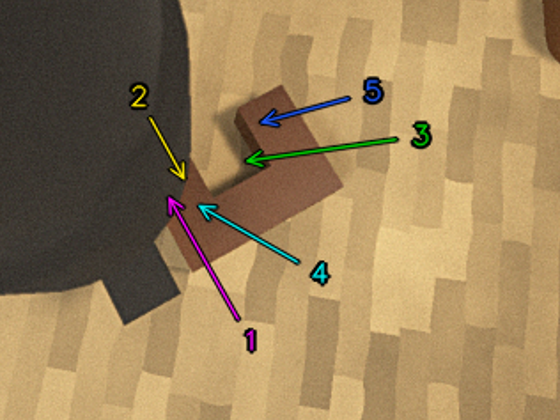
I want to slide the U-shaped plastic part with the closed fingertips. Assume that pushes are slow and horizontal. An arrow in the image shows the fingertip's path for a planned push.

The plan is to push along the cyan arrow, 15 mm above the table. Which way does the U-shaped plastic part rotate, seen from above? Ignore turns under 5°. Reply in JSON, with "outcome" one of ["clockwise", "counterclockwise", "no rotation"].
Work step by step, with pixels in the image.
The push goes from [297, 262] to [200, 206].
In the image, it goes mostly left.
The center of mass is at [240, 185].
The push's line passes below the center of mass.
Pushing left, below the center of mass, turns it clockwise.
Answer: {"outcome": "clockwise"}
